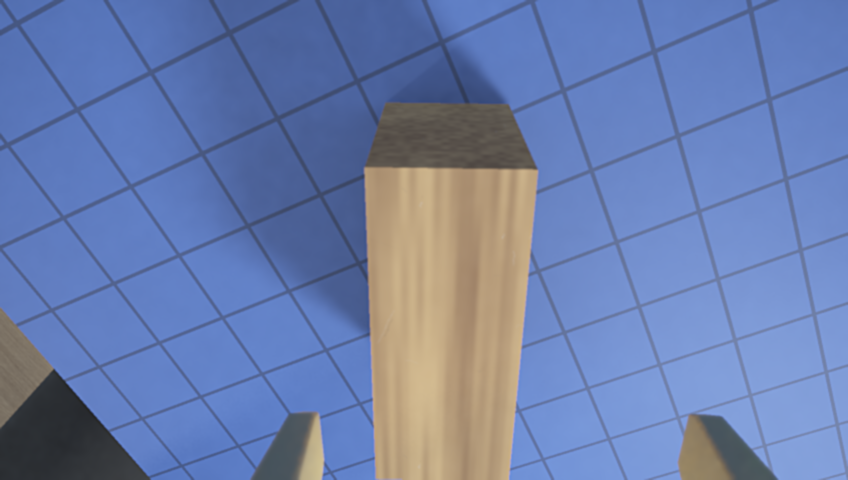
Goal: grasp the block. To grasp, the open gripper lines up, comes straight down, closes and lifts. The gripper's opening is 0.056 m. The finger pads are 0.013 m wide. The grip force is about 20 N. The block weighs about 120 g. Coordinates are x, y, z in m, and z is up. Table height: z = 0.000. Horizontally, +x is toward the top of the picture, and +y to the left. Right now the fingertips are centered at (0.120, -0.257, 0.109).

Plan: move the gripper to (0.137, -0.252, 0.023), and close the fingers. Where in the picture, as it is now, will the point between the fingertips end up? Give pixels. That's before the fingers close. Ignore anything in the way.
(455, 159)

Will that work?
Yes.

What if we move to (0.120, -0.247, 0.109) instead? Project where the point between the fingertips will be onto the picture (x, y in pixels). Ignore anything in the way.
(436, 437)

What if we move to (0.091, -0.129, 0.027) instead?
(43, 307)

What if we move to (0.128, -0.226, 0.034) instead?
(358, 206)

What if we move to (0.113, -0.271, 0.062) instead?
(541, 311)
